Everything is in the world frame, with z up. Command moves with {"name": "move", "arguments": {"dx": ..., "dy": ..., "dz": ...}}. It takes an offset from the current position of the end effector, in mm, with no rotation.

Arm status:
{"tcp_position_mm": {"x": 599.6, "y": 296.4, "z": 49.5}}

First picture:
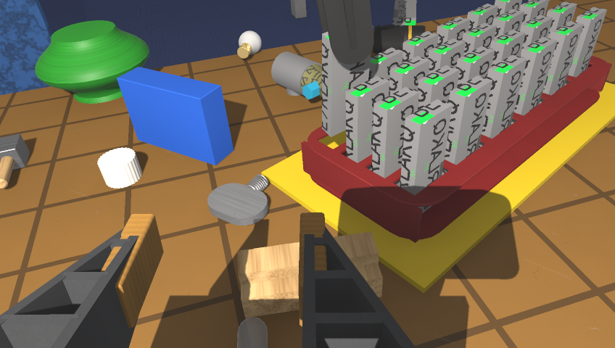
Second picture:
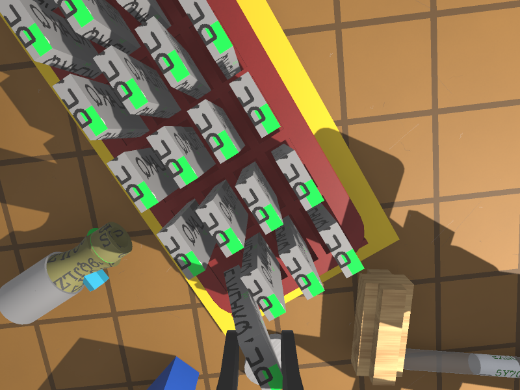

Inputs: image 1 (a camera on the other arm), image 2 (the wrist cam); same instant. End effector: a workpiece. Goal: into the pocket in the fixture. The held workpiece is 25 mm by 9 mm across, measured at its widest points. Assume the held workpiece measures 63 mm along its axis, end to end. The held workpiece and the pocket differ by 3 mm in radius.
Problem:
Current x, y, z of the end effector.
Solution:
{"x": 599.6, "y": 296.4, "z": 49.5}
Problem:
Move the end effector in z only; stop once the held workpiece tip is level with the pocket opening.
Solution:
{"name": "move", "arguments": {"dx": 0.0, "dy": 0.0, "dz": -9.9}}
